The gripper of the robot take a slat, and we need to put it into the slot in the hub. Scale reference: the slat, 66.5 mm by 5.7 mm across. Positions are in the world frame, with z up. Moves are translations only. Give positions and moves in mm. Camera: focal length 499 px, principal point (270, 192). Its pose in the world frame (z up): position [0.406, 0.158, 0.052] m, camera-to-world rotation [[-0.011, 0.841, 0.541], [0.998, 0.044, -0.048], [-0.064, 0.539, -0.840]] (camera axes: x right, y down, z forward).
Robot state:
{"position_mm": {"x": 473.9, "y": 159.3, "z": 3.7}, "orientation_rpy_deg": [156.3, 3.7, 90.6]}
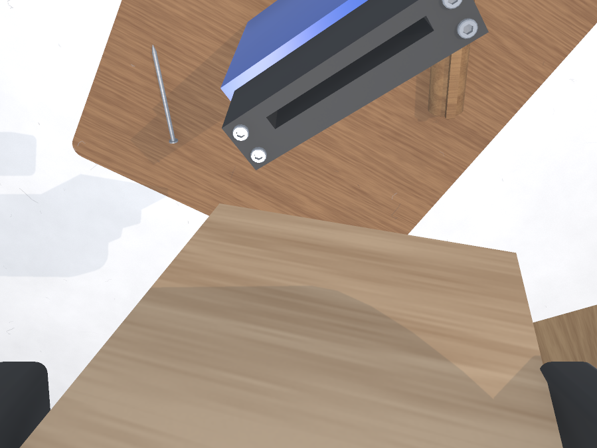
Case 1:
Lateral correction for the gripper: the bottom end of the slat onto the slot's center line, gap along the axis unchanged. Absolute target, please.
{"x": 466.4, "y": 161.3, "z": 3.7}
